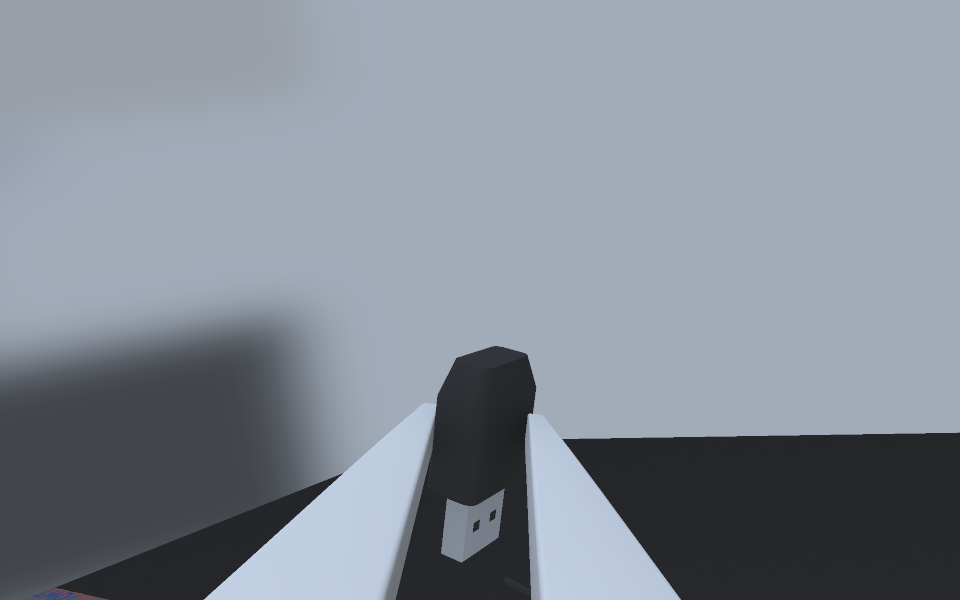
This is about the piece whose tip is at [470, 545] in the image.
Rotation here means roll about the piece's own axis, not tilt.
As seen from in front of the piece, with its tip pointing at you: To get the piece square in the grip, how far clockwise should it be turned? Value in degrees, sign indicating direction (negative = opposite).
+31
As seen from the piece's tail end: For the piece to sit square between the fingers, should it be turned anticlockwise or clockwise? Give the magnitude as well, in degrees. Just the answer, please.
anticlockwise, 31°
